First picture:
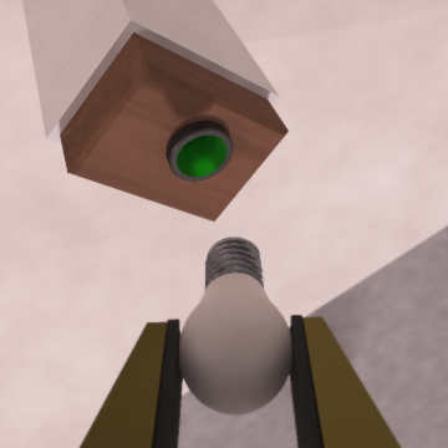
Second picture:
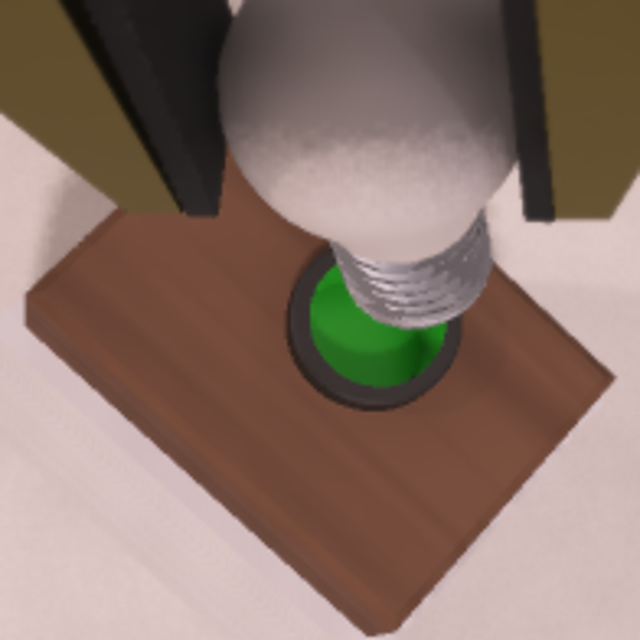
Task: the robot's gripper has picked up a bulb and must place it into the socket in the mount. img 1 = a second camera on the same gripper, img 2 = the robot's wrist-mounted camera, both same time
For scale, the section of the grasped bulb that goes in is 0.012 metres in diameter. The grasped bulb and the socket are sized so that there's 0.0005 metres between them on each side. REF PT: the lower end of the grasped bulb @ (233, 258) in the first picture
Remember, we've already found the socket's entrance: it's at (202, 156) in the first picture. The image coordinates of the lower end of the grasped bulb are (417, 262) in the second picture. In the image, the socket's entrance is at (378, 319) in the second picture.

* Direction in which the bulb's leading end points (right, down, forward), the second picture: [-0.01, 0.40, 0.91]
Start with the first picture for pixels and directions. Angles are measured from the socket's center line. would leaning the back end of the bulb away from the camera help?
yes
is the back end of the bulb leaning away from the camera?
no
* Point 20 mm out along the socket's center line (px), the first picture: (228, 212)
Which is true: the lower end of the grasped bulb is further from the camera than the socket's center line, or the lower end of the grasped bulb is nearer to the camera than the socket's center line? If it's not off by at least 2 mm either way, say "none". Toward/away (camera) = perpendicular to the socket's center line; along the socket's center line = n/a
none
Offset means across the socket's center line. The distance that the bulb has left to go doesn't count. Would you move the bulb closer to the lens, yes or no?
Yes
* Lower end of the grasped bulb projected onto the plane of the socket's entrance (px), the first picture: (192, 165)
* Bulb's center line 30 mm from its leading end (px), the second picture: (366, 48)
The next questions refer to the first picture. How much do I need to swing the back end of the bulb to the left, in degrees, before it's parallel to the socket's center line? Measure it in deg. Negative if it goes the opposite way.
-14
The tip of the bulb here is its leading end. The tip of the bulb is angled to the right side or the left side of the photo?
It is angled to the right side.
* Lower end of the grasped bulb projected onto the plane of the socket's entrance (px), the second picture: (350, 339)
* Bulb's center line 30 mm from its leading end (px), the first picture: (236, 373)
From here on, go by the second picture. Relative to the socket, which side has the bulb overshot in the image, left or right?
Left
